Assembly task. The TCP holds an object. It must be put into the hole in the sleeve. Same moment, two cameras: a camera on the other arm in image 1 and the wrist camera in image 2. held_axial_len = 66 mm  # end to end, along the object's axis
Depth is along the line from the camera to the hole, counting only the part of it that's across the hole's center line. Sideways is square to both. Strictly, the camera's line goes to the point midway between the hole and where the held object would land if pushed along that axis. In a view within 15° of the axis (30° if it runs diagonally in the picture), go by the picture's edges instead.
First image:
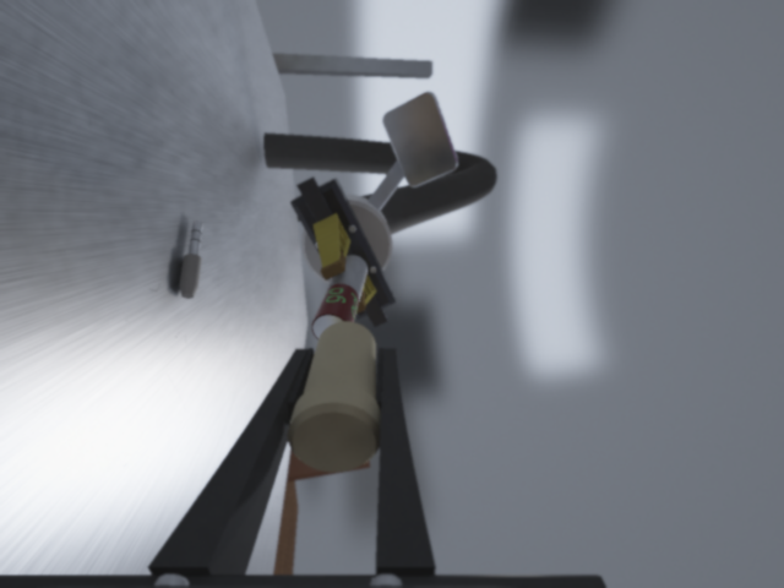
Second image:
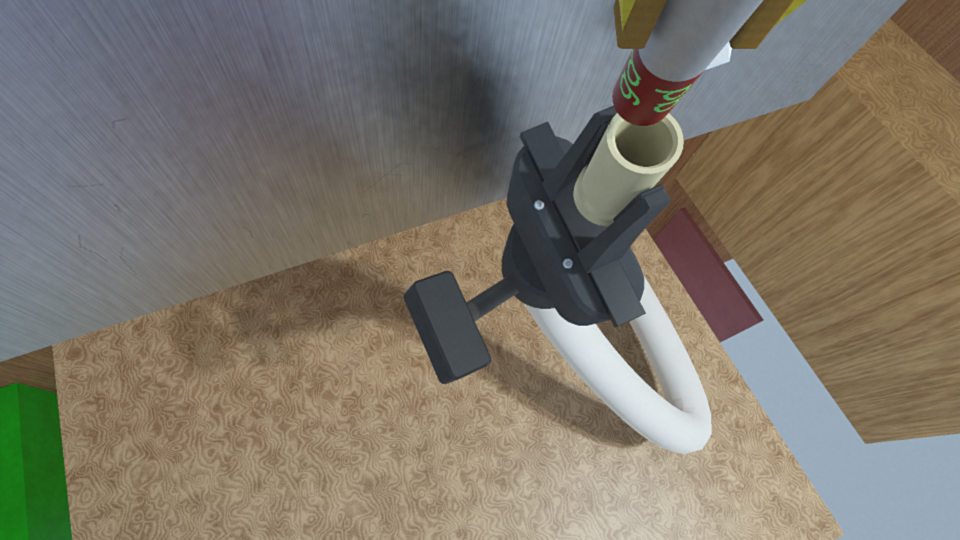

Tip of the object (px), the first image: (330, 330)
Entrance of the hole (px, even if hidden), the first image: (346, 346)
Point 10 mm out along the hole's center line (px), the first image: (348, 334)
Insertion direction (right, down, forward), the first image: [0.05, 0.41, -0.91]
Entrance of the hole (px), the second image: (645, 138)
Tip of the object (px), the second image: (642, 97)
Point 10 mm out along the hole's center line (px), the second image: (656, 122)
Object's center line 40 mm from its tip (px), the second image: (695, 16)
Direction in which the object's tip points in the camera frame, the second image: [0.05, 0.08, 1.00]
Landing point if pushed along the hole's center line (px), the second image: (630, 118)
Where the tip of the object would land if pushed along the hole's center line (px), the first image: (327, 344)
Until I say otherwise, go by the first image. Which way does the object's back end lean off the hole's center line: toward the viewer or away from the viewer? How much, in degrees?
Toward, 7.3°
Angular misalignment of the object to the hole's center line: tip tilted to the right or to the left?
Left
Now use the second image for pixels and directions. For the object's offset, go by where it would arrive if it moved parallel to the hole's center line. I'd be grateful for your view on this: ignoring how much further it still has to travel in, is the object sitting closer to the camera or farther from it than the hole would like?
farther
